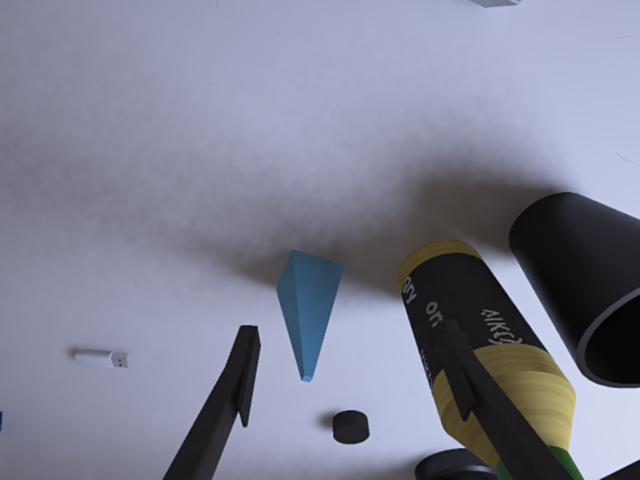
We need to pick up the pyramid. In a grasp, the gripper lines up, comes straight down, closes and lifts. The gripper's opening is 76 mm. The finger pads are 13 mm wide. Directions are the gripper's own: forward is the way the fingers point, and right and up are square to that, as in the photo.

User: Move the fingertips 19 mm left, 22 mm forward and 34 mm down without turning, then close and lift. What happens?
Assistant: It's held firmly, and lifts cleanly.
